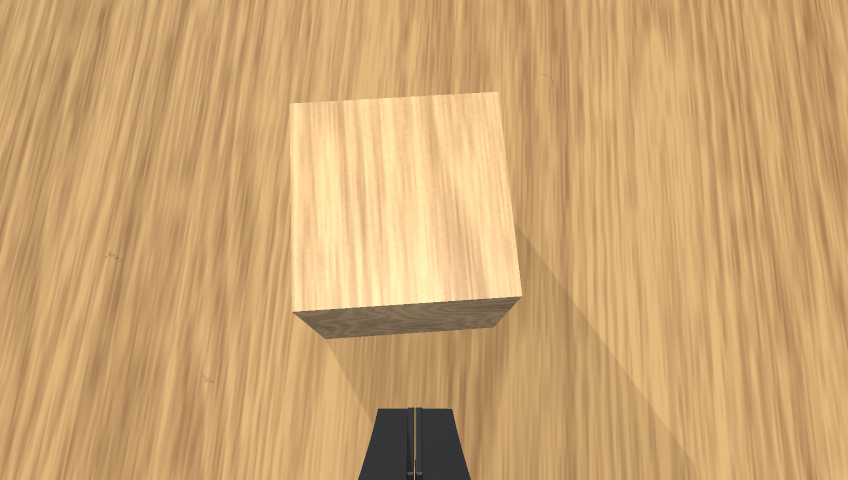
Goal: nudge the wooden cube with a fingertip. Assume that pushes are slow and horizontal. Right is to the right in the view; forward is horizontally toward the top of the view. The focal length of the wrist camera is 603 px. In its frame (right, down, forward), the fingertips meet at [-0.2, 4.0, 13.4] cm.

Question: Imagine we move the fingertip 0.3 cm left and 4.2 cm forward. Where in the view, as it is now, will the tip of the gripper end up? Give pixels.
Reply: [403, 239]

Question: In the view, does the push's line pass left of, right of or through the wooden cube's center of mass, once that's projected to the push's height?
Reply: Through it

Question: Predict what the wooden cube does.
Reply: It slides along with almost no turn.

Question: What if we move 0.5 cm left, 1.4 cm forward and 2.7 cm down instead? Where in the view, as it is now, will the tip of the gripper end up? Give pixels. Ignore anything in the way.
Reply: [395, 365]

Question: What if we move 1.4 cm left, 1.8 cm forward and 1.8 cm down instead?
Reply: [360, 344]
